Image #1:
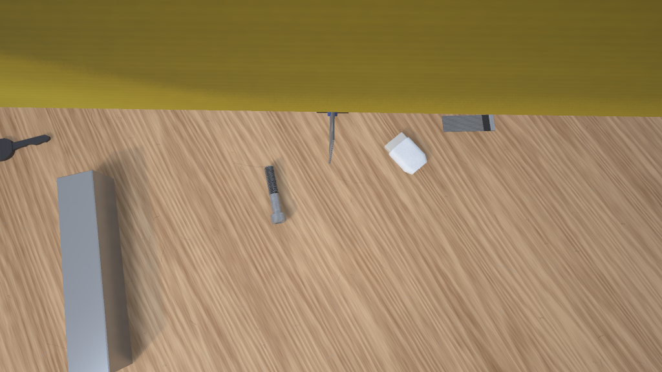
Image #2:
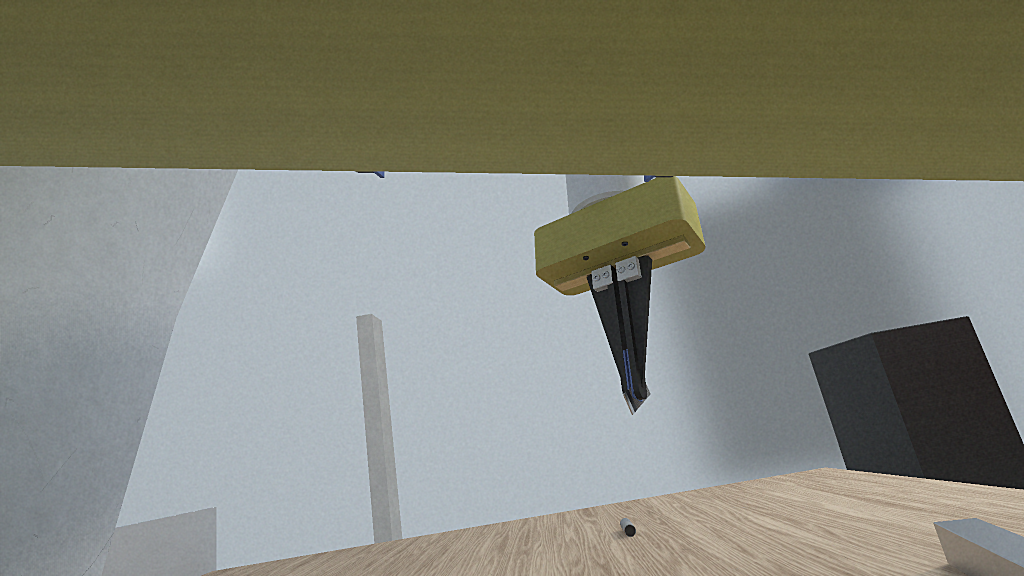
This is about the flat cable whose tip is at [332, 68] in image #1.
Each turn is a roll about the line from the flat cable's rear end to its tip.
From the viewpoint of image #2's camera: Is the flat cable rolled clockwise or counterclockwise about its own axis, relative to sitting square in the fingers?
Counterclockwise

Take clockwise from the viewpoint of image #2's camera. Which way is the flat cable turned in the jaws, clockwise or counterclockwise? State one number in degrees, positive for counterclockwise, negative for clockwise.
5

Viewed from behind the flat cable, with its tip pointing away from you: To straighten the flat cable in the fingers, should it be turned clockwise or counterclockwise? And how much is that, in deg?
Counterclockwise, 5 degrees

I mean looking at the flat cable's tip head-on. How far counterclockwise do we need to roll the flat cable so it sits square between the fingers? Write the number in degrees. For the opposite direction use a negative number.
-5
